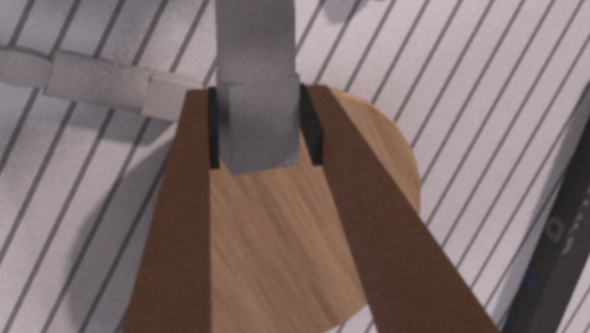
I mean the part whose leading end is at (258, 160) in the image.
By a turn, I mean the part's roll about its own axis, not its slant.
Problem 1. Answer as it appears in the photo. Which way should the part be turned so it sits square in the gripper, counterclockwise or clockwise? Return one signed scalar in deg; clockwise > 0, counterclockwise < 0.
+16
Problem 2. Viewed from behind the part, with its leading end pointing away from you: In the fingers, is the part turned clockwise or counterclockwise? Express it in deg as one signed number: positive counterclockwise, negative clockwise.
+16
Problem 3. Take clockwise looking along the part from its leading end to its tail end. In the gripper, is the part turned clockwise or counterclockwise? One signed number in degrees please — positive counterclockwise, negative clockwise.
-16
